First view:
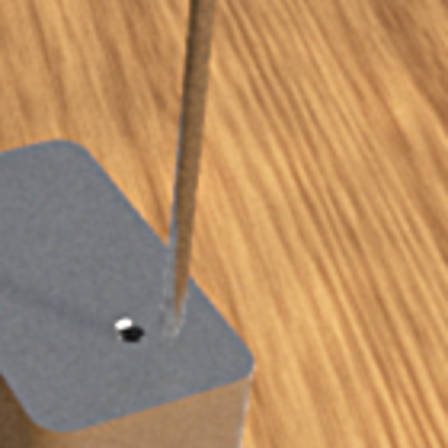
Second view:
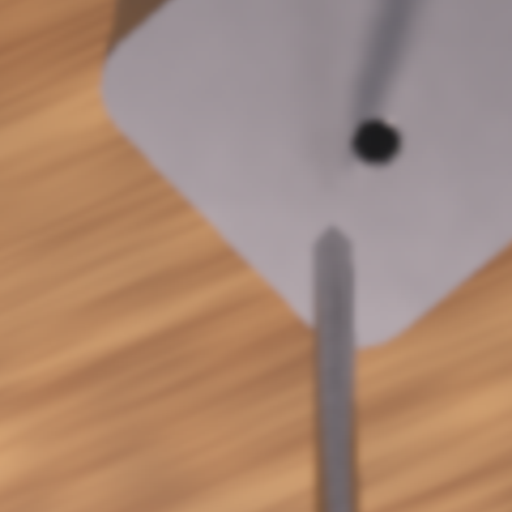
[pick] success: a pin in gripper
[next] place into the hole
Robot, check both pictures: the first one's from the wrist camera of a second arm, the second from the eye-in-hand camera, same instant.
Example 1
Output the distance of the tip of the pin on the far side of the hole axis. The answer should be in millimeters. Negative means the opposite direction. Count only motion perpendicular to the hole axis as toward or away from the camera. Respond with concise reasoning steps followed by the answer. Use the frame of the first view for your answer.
The first view: tip at (169,345), hole at (130,331)
The second view: tip at (332,227), hole at (377,142)
Let g be the gap along the axis, d the offset away from the first view's camera, and s the offset to the right in the first view
s ≈ 3.9 mm
In the first view it looks -0.9 mm out along the axis: 0.75 g + 0.66 d - 0.01 s = -0.9
In the second view it looks -2.8 mm across the axis (right is positive): 0.99 d + 0.11 s = -2.8
Solving: g = 1.7 mm, d = -3.3 mm
=> -3.3
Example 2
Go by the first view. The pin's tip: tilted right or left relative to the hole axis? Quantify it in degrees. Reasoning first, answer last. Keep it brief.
Tip at (169,345)
30 mm back along its center line: (195,83)
If it were straight, that would be at (198,84)
The difference has a component of 3.2 px left
At about 11.65 px/mm, that's 3.2 / 11.65 = 0.3 mm
Its back end leans asin(0.3 / 30) = 1° that way, so its tip points right
=> Right, 1°
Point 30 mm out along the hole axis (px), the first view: (153,75)
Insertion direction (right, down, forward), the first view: [0.00, 0.78, 0.63]
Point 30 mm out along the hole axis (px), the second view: (391,364)
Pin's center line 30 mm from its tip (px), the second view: (335,461)
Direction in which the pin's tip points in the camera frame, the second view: [-0.01, -0.26, 0.96]
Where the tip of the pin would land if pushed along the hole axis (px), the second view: (332,215)
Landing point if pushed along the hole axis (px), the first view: (168,358)
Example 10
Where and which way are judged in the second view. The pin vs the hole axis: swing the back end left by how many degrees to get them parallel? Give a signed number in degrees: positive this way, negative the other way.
0
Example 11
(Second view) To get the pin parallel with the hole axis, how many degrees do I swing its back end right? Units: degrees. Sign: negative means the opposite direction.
0
